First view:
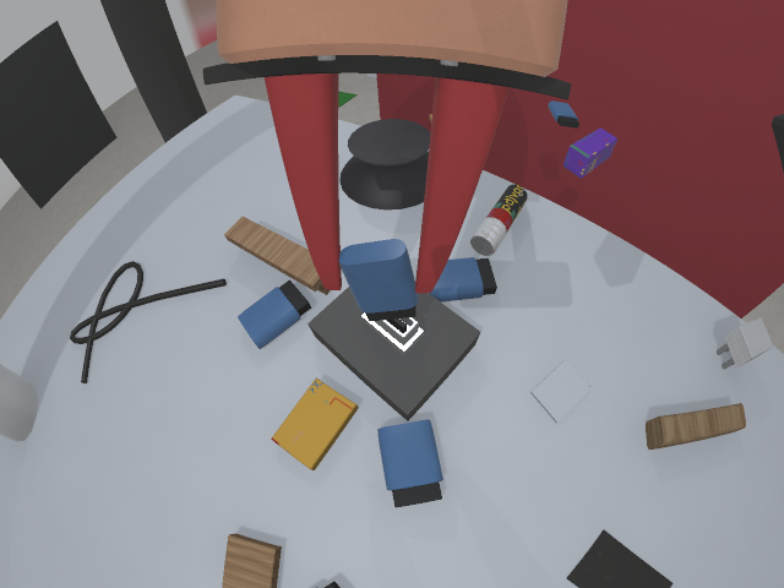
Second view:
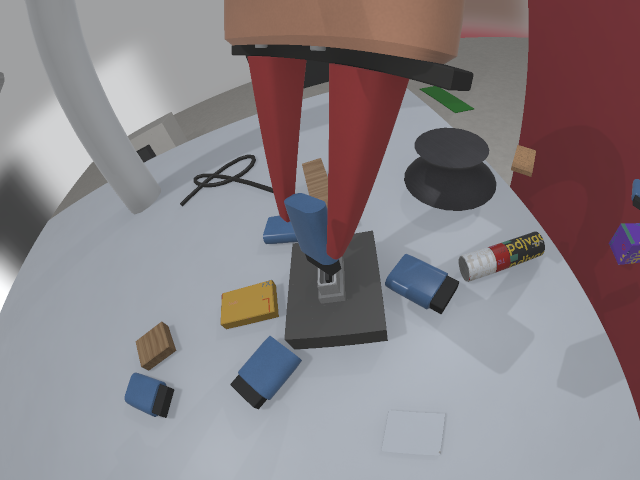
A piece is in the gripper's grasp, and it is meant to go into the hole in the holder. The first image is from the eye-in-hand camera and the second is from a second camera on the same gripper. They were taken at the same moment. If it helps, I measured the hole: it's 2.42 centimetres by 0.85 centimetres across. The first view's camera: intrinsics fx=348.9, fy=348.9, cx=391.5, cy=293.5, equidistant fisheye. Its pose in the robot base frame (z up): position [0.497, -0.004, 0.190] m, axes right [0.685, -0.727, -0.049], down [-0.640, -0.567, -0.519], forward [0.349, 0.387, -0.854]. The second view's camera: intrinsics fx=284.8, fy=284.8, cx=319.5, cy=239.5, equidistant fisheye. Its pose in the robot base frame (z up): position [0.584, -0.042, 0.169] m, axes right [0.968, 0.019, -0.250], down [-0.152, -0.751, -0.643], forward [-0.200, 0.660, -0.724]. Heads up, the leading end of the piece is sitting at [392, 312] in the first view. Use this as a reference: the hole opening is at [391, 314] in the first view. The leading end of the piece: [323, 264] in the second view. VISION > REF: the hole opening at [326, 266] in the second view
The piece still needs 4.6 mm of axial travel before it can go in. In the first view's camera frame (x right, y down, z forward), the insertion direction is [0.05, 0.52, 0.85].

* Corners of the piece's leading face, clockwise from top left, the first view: [369, 308], [415, 304], [416, 317], [368, 321]
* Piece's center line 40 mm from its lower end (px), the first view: [372, 255]
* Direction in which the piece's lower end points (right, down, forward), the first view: [0.20, 0.62, 0.76]
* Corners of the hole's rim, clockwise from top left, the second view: [320, 251], [333, 249], [334, 282], [319, 284]
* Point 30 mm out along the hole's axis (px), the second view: [313, 232]
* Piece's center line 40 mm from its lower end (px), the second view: [304, 205]
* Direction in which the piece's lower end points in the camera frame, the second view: [0.24, 0.78, 0.57]
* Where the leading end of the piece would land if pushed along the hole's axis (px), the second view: [325, 268]
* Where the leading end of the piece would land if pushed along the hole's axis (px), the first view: [392, 317]
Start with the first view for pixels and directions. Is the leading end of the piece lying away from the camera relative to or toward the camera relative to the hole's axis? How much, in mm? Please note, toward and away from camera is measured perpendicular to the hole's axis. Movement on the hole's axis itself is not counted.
Toward, 1.9 mm
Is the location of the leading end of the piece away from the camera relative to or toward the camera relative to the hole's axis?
Toward
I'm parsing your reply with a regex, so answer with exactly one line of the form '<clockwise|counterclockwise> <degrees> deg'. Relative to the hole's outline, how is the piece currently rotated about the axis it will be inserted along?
counterclockwise 43 deg
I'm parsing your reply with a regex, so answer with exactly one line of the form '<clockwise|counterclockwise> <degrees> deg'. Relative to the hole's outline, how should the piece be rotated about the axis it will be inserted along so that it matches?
clockwise 43 deg
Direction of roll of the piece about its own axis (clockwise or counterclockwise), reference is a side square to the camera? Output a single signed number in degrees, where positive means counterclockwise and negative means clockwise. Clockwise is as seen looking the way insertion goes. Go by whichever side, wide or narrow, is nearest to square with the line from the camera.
-16
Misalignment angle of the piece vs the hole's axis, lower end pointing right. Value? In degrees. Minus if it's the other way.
8
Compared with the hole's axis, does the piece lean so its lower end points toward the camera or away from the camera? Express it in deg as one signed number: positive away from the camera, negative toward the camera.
-9
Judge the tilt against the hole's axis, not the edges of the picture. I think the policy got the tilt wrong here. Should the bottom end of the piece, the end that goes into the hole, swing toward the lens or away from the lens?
away
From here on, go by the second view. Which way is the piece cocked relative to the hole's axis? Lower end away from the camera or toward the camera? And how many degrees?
Toward, 11°
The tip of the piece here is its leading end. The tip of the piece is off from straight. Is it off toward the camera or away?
toward
